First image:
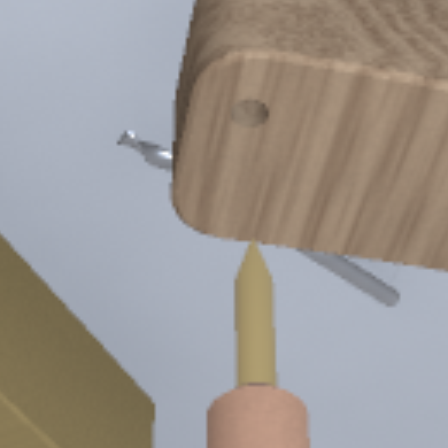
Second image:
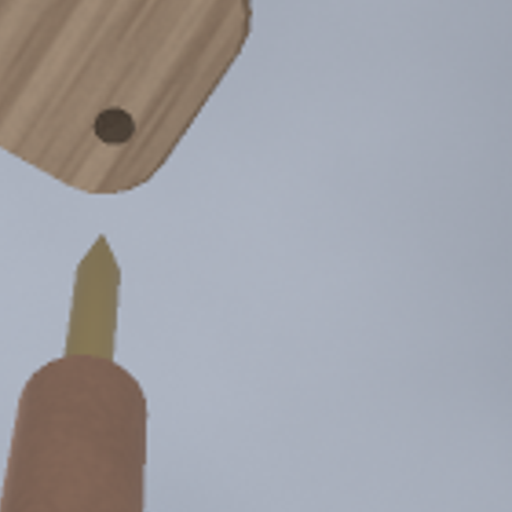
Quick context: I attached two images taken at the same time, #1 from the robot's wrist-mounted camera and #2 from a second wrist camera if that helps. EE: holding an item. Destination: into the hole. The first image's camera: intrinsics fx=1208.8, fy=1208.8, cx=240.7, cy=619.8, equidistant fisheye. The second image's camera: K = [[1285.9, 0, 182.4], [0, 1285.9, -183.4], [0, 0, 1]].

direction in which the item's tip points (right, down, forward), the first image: [-0.01, -0.88, 0.47]
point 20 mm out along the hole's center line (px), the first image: (252, 224)
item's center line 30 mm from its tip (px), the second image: (76, 467)
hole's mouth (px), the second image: (114, 126)

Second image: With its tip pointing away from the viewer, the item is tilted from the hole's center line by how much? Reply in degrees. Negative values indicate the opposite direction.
0
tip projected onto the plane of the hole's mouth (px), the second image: (114, 126)
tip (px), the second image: (102, 237)
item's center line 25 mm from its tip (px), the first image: (257, 424)

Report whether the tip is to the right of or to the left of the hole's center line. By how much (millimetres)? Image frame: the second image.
0.0 mm
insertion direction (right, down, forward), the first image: [-0.01, -0.88, 0.47]
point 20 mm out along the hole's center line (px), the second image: (103, 222)
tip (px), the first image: (252, 241)
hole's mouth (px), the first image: (249, 113)

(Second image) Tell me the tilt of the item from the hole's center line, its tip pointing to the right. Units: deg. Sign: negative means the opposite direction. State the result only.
0
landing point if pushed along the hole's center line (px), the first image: (249, 113)

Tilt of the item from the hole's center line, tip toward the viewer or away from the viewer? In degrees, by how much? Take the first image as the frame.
0°
